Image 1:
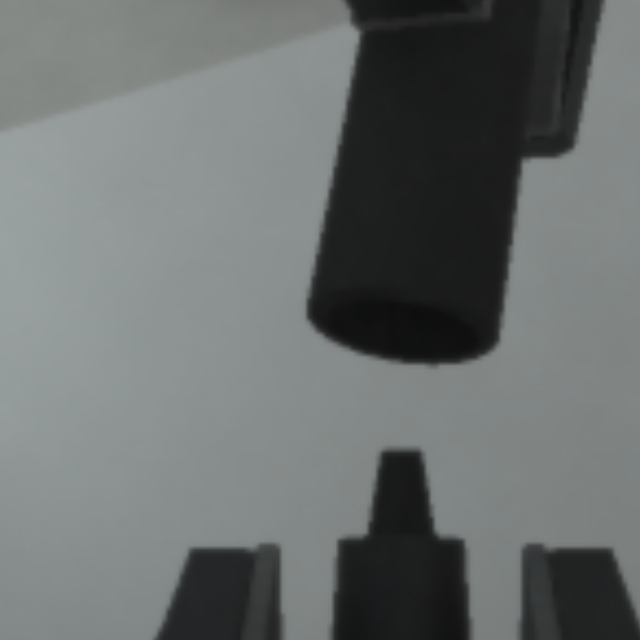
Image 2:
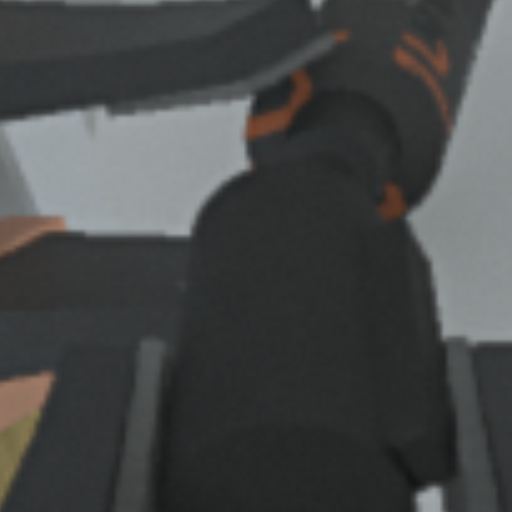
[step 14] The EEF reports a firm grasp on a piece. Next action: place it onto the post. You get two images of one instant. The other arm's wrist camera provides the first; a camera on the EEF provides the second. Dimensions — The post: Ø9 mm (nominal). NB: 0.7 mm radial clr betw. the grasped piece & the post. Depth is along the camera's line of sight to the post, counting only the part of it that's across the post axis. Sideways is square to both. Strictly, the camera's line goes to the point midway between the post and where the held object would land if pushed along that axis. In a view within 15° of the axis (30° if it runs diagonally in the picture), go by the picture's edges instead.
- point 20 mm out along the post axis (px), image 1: (401,167)
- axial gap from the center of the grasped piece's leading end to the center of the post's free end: 8 mm
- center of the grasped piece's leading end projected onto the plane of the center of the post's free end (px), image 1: (401,452)
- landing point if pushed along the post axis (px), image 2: (310,207)
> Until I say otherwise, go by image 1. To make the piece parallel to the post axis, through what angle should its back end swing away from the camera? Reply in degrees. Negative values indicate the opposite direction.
-7.2
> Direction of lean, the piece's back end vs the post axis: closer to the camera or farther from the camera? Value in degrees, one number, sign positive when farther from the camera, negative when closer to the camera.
7.2
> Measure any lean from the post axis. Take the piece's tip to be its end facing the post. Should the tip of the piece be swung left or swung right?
It should be swung right.
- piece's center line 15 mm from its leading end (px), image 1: (433,137)
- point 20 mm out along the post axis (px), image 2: (253,316)
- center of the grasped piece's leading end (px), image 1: (401,331)
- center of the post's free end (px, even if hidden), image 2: (310,207)
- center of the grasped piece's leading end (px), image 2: (289,248)
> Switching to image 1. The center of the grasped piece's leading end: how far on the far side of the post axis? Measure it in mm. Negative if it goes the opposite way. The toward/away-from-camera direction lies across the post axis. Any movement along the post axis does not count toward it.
0
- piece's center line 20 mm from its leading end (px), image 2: (287,403)
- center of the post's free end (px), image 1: (401,452)
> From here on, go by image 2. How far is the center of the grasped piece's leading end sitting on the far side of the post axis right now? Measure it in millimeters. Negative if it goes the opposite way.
0
